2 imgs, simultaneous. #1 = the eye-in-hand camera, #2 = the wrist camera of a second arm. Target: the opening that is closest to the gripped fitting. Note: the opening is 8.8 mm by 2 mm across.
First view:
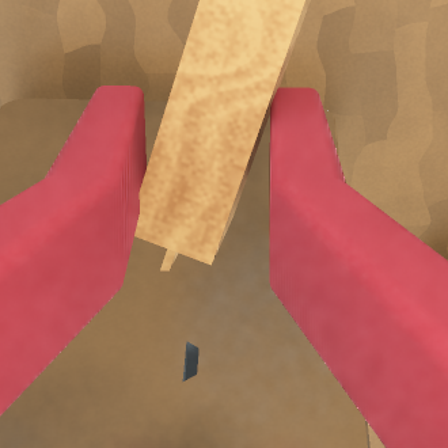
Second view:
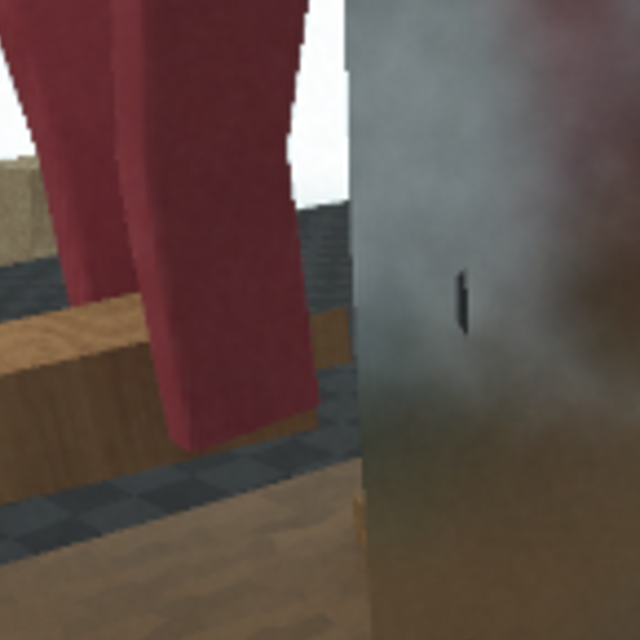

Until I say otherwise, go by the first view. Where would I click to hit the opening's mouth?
(191, 361)

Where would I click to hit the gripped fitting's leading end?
(170, 261)

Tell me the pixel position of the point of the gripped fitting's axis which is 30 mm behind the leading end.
(234, 70)

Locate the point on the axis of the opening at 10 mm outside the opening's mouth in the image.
(190, 309)

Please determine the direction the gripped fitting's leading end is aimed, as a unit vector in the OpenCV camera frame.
[-0.31, 0.87, 0.38]

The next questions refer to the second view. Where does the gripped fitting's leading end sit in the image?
(348, 332)

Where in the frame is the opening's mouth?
(462, 301)

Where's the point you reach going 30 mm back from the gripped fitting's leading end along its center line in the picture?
(88, 392)

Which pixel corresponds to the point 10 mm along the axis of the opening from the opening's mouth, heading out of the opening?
(396, 315)

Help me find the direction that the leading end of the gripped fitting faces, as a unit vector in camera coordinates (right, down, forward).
[0.92, -0.21, 0.32]

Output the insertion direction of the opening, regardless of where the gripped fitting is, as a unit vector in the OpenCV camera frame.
[0.79, -0.15, 0.60]

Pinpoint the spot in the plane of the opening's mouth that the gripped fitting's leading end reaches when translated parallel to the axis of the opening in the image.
(475, 305)

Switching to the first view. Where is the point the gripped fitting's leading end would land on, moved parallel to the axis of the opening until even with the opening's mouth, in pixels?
(173, 360)

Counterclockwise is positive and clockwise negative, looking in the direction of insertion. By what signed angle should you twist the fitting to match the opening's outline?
+11°

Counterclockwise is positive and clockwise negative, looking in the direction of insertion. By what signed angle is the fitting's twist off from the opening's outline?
-11°

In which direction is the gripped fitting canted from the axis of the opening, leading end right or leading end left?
left

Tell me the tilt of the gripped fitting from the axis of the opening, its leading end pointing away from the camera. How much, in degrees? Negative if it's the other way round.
-5

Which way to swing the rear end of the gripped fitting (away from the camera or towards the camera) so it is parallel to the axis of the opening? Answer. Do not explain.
towards
